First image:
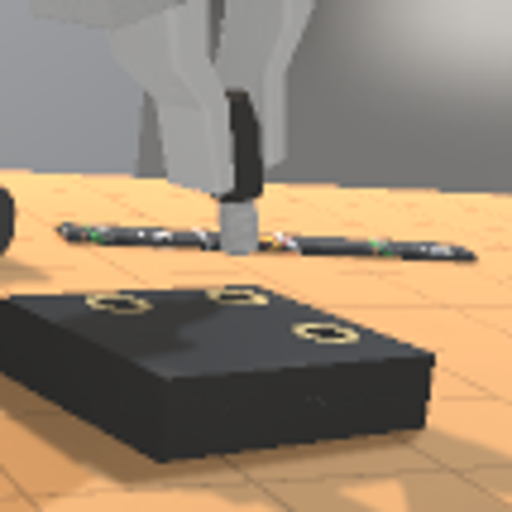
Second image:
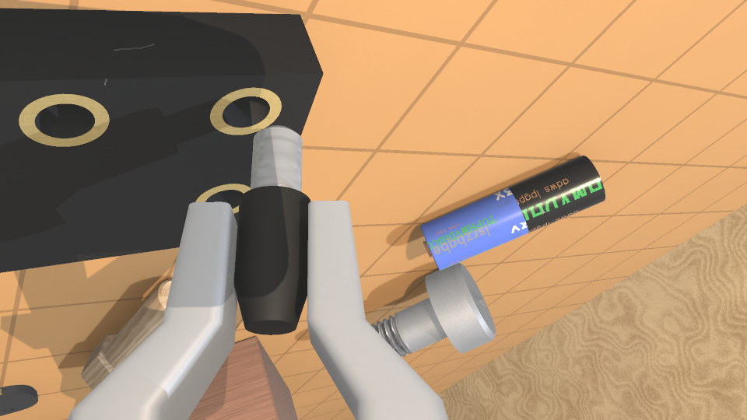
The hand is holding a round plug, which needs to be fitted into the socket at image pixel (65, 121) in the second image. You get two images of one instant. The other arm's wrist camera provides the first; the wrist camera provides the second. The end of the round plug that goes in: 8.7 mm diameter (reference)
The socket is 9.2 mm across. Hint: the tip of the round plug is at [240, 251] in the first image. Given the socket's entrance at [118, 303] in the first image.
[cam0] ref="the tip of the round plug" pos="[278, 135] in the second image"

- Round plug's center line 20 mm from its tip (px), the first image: [234, 166]
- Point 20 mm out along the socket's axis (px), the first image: [126, 207]
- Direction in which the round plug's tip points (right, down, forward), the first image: [0.03, 0.86, 0.52]
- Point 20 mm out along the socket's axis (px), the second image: [80, 222]
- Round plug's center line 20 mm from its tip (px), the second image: [274, 235]
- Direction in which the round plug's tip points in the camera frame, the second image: [-0.04, -0.89, 0.46]
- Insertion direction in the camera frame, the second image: [-0.33, -0.84, 0.43]
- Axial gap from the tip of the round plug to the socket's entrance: 0.9 cm
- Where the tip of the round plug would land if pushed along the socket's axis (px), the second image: [265, 96]
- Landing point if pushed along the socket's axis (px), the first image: [235, 292]

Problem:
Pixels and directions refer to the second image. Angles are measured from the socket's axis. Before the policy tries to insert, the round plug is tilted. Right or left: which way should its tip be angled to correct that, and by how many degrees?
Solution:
Left, 17 degrees

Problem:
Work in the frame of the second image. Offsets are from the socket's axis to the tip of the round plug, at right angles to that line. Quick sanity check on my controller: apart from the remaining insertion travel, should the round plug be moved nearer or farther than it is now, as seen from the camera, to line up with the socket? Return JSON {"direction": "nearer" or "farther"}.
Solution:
{"direction": "nearer"}

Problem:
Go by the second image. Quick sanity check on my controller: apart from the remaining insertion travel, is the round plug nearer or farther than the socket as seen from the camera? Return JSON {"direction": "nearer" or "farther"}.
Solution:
{"direction": "farther"}

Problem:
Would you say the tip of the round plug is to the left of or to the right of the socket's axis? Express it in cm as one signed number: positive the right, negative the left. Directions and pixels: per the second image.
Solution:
3.4

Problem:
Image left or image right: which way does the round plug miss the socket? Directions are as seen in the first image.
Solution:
Image right

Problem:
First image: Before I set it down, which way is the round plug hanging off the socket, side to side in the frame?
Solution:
Right

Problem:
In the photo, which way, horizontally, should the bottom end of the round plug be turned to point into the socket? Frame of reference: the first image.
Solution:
Left
